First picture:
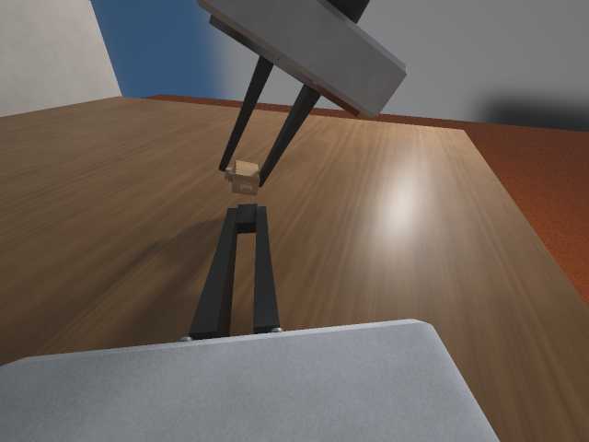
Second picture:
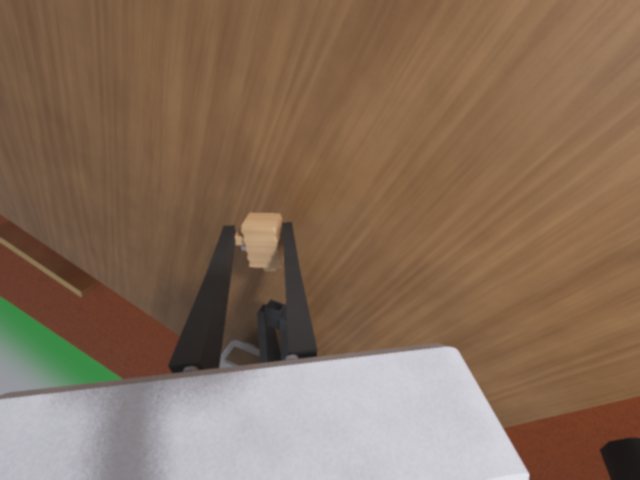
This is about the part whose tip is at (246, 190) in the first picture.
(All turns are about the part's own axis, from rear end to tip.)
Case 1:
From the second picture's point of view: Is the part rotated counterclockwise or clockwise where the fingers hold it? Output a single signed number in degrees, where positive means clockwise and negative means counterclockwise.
14
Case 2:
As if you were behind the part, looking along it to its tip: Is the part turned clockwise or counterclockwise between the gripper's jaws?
clockwise
